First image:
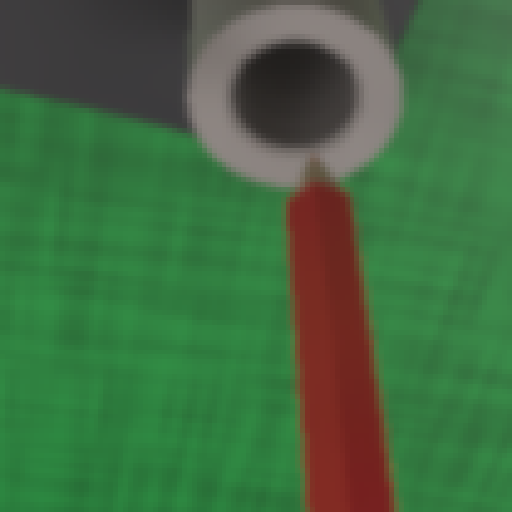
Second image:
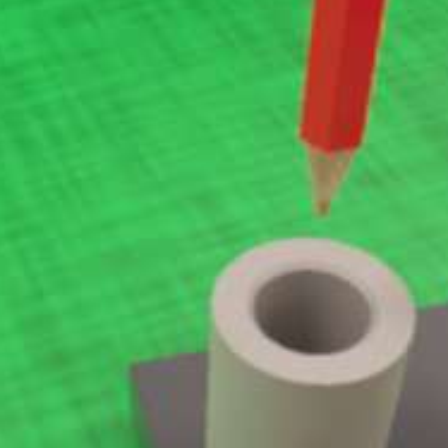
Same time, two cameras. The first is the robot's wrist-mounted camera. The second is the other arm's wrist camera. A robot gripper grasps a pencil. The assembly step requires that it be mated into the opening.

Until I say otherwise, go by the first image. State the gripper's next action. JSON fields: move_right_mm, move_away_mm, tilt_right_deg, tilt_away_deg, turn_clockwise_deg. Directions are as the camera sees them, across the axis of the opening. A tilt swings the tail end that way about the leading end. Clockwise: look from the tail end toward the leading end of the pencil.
{"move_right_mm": -1.2, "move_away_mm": 0.5, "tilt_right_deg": 0, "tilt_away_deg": 0, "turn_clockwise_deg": 0}

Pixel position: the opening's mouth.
x=295, y=98

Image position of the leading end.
x=313, y=157

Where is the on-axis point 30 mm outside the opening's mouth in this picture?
x=309, y=228

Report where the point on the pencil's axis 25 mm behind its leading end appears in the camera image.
x=328, y=284

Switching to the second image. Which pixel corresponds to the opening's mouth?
x=312, y=306

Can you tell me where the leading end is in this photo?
x=321, y=215

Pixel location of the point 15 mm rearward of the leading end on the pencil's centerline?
x=336, y=105

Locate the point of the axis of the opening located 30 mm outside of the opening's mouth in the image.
x=339, y=107

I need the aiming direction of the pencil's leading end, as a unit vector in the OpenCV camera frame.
[0.05, 0.71, 0.70]

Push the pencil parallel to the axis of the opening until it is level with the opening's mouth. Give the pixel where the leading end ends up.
x=307, y=313

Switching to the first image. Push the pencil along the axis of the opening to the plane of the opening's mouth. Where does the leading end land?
x=305, y=94

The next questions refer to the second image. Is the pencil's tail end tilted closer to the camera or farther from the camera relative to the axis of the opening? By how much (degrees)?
0°

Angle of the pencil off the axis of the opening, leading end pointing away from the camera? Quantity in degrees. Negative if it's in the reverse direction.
0
